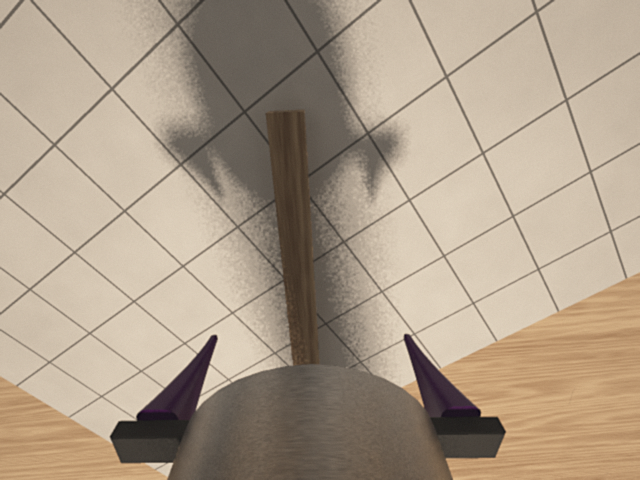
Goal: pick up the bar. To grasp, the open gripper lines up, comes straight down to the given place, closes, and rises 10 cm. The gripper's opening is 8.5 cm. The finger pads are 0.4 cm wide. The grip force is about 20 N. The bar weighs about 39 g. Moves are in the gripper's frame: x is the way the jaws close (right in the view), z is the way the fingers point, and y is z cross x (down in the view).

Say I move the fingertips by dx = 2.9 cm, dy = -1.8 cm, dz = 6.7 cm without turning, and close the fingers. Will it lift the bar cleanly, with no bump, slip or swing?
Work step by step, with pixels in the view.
Open fingertips: (289, 239) and (425, 239)
Their height above the table: 0.3 cm
Way in: a finger hits the bar at (286, 249).
Answer: No.
